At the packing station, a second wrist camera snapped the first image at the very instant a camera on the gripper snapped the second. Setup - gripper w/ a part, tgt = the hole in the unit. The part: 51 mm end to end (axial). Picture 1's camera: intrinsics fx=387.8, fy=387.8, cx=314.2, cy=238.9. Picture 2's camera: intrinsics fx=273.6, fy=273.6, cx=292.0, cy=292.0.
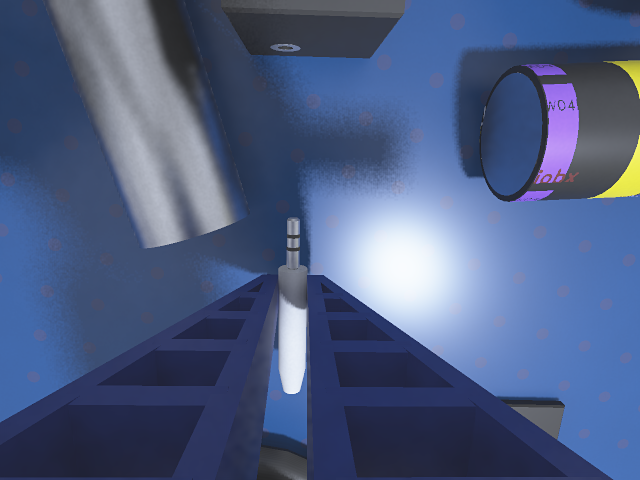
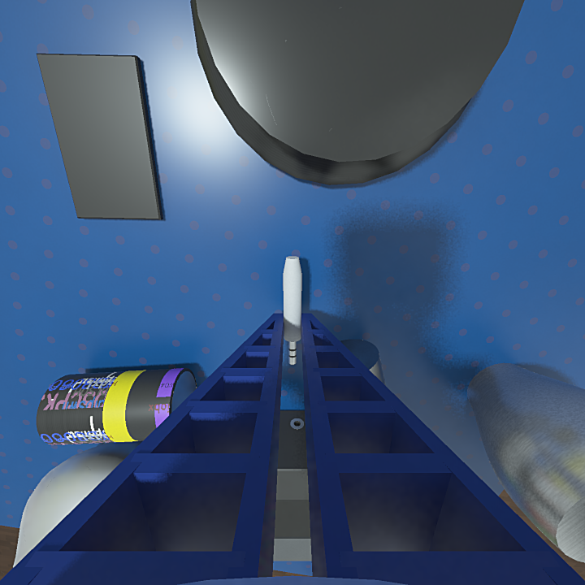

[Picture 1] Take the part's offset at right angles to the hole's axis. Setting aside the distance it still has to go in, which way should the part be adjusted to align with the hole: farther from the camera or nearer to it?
Farther
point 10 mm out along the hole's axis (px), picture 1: (285, 90)
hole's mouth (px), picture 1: (285, 47)
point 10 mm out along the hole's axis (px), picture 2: (297, 409)
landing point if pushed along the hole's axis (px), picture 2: (292, 430)
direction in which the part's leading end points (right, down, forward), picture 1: [0.02, -0.97, -0.24]
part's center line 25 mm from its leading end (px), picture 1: (292, 305)
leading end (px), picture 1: (293, 218)
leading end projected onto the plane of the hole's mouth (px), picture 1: (295, 43)
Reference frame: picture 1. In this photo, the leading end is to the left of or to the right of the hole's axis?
right
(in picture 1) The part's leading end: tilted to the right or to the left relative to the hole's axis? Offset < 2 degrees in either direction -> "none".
none
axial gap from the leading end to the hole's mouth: 43 mm
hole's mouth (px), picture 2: (297, 423)
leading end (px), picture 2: (292, 363)
